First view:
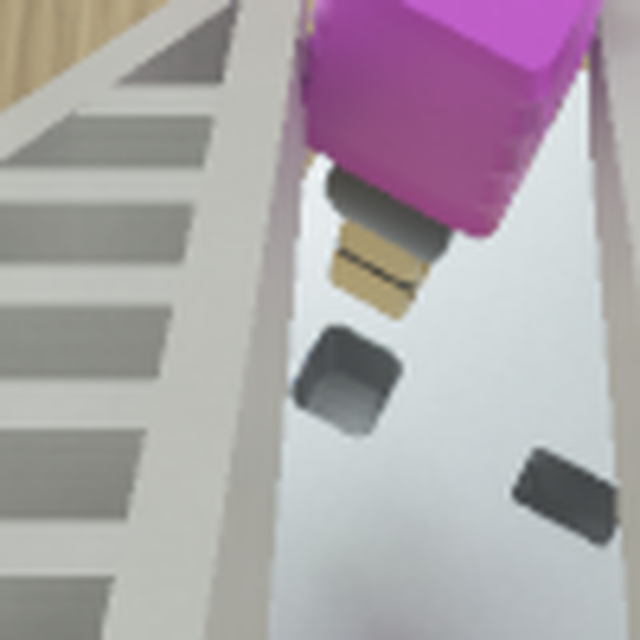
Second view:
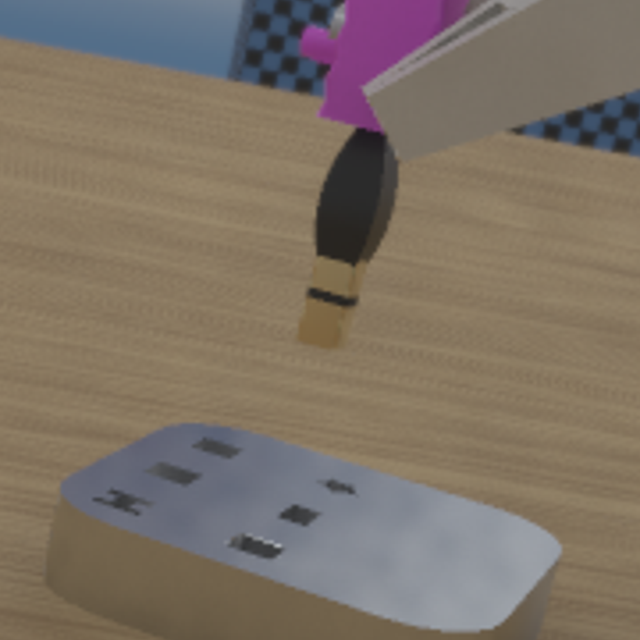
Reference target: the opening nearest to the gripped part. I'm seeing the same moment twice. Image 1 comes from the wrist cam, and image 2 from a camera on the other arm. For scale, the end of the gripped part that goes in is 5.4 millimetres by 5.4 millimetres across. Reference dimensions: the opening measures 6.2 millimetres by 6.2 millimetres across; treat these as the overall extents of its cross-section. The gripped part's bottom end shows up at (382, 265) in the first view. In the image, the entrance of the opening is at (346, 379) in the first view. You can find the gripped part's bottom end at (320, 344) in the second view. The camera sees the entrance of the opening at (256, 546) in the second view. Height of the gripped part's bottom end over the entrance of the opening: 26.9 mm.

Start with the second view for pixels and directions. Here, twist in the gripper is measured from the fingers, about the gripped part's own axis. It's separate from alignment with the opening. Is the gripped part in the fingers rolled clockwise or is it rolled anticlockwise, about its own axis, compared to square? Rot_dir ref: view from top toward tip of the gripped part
clockwise
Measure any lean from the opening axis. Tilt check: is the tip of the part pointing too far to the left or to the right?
left
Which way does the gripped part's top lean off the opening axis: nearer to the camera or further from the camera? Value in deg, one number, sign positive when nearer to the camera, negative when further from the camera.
-5
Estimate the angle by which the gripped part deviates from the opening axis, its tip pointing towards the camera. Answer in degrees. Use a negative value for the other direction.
+5
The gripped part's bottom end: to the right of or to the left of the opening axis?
right
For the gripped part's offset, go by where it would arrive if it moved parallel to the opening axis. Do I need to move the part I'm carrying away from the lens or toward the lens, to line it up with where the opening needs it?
I need to move it toward the lens.
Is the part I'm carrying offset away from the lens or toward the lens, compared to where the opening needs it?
It's offset away from the lens.
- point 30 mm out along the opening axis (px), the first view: (351, 202)
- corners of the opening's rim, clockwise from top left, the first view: (328, 319), (407, 360), (365, 440), (285, 398)
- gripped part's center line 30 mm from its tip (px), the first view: (442, 73)
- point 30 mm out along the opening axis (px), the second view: (307, 321)
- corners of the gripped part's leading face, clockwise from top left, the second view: (293, 339), (306, 336), (347, 348), (334, 351)
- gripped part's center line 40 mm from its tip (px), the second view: (402, 27)
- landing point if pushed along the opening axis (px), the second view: (274, 544)
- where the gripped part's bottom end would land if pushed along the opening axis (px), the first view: (375, 418)
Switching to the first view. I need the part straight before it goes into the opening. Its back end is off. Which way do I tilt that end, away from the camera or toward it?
Away from the camera.
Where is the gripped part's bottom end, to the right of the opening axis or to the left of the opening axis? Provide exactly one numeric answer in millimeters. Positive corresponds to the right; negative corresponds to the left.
+2
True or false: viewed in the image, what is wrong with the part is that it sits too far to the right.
True
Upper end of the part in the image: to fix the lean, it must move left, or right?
left
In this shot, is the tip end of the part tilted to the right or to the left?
It's tilted to the left.
